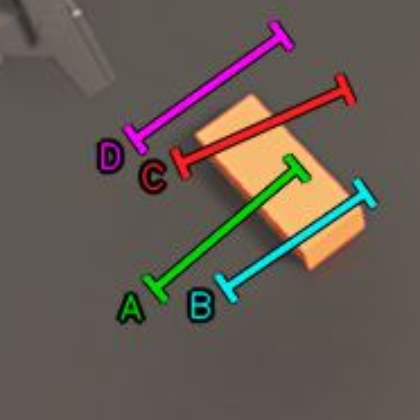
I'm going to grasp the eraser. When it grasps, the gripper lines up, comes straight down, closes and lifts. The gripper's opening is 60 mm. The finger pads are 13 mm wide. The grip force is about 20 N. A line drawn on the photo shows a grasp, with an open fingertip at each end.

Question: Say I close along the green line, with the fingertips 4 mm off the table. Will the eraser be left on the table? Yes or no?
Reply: Yes
